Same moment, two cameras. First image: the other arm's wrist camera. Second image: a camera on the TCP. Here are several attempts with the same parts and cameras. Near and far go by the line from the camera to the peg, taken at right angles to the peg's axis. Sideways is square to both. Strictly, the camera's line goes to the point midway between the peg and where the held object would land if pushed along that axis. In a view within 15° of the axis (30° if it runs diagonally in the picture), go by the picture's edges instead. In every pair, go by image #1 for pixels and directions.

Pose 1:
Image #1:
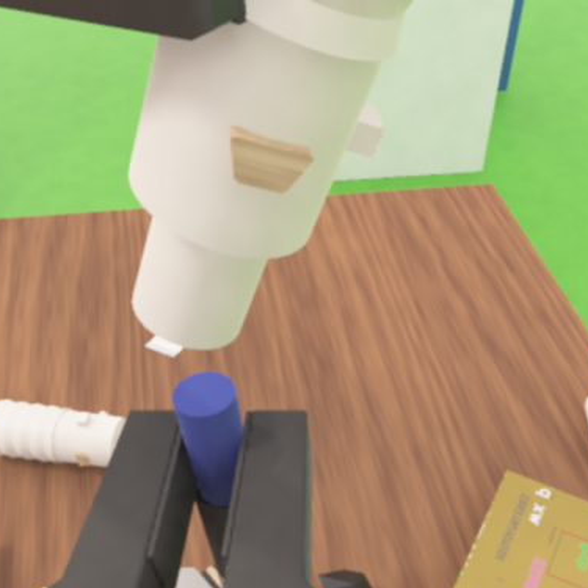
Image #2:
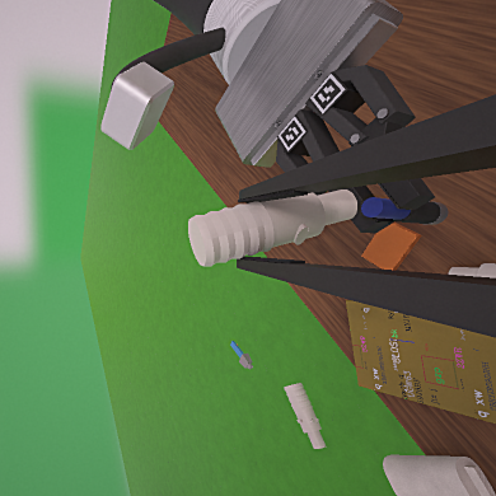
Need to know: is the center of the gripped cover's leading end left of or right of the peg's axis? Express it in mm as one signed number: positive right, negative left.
0.6
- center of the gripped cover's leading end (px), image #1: (187, 313)
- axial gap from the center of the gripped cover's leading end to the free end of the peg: 17.1 mm

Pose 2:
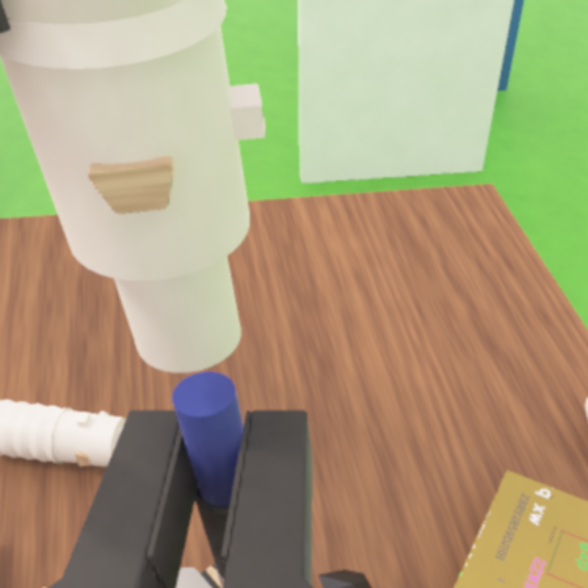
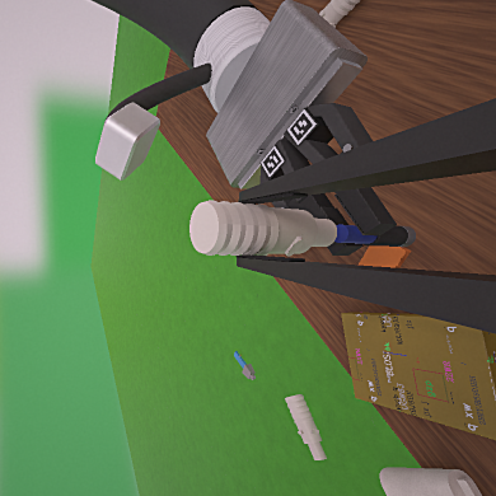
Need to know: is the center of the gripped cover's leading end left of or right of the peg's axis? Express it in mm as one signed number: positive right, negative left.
0.0
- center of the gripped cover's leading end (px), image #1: (189, 338)
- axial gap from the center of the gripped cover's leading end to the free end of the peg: 11.3 mm

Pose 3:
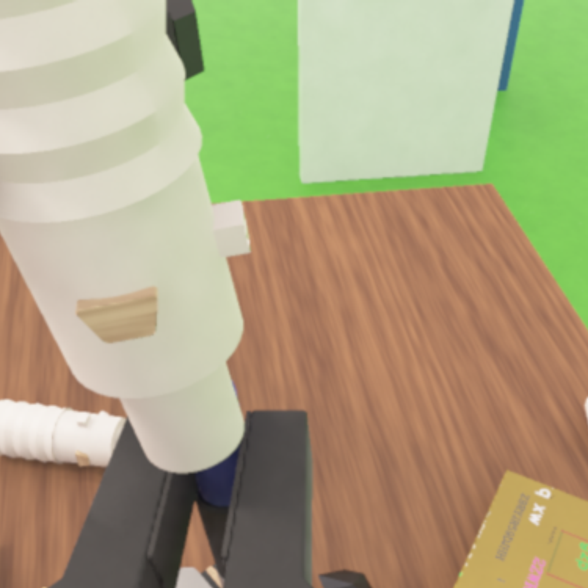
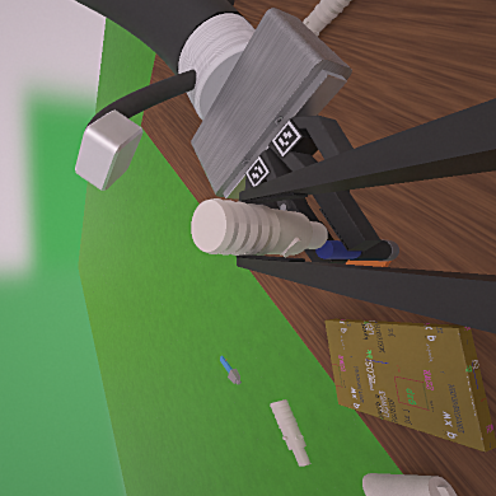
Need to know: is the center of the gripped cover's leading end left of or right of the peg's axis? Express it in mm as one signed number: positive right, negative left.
-2.9
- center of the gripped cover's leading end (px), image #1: (194, 435)
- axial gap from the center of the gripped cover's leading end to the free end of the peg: 0.7 mm

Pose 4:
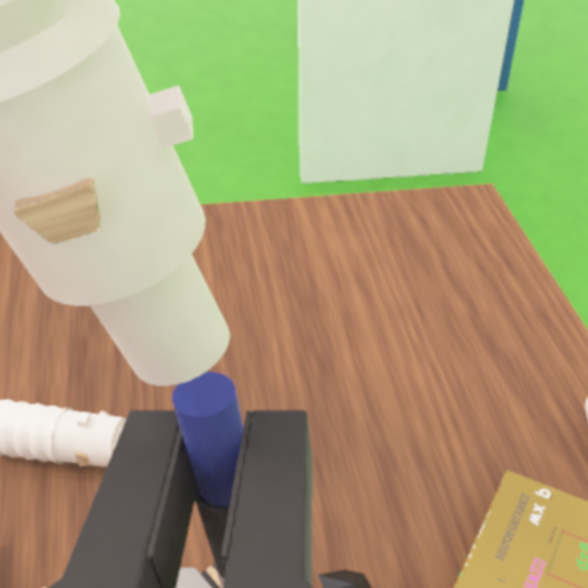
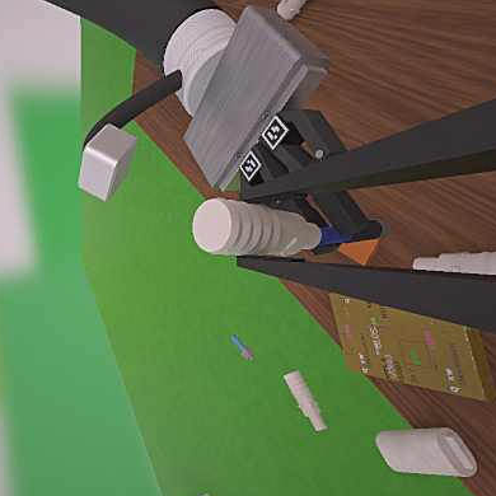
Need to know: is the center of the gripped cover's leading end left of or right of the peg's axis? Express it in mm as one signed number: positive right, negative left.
-1.4
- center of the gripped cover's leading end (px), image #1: (182, 349)
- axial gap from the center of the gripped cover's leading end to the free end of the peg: 9.7 mm
